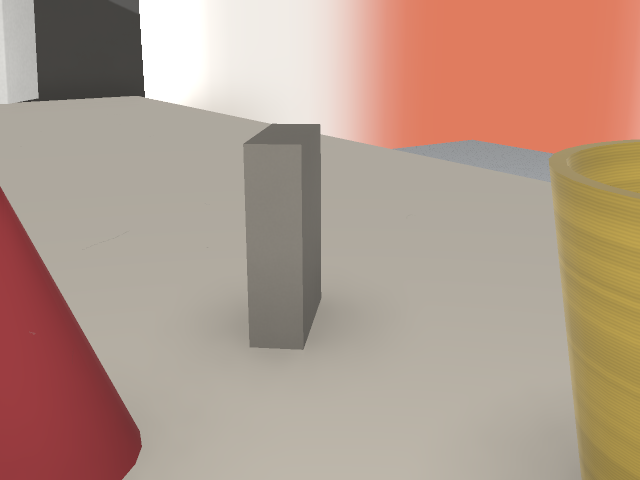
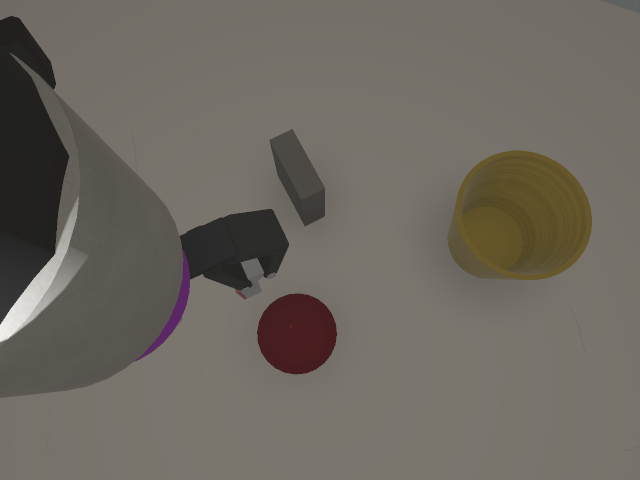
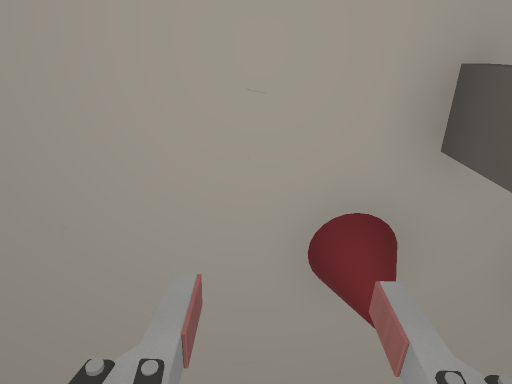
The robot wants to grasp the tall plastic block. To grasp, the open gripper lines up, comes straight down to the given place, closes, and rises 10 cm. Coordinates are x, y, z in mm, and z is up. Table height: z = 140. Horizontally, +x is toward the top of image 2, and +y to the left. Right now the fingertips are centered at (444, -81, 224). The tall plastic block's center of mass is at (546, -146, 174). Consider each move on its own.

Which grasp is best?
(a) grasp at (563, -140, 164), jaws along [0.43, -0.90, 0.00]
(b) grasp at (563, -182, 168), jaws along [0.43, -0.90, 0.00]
(a)

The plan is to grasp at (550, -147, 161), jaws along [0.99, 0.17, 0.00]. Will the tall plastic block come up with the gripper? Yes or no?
Yes

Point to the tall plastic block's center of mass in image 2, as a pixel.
(299, 181)

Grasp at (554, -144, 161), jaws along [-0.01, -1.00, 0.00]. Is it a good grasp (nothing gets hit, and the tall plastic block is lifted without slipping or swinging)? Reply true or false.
true

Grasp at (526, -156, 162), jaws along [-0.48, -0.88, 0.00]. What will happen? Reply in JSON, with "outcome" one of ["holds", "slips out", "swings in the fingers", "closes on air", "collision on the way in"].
{"outcome": "slips out"}

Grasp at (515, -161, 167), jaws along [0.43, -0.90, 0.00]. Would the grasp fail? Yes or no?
Yes

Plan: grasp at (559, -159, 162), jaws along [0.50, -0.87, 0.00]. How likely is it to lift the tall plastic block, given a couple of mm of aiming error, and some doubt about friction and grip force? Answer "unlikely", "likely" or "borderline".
likely

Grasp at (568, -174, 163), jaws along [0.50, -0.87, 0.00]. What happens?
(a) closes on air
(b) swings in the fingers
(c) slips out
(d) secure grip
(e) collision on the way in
e

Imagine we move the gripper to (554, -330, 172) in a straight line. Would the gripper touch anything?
Yes

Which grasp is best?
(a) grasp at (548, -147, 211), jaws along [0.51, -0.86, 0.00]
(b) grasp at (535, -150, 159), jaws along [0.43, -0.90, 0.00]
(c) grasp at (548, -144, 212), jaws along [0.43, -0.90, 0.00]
(b)
